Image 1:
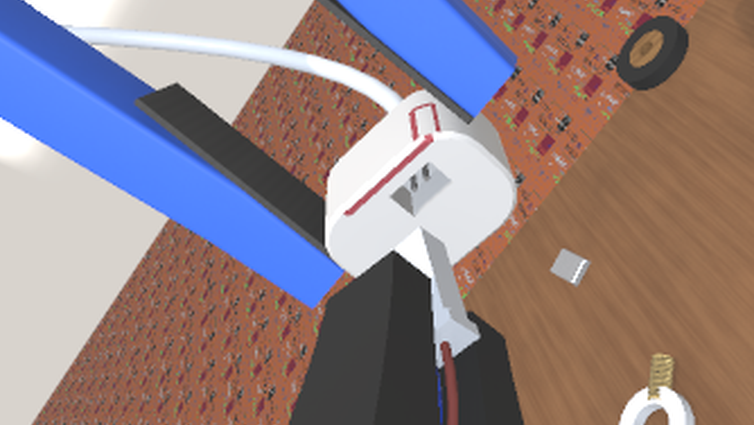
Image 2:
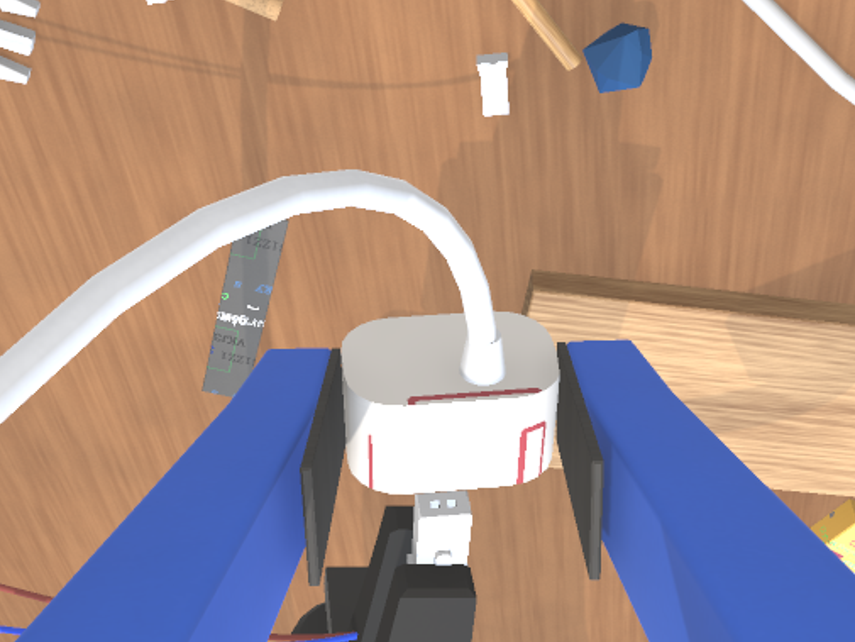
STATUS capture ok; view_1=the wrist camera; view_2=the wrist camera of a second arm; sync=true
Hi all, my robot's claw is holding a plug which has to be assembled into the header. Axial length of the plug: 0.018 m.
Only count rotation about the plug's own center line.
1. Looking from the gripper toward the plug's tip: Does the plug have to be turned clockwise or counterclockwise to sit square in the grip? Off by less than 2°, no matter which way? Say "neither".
neither
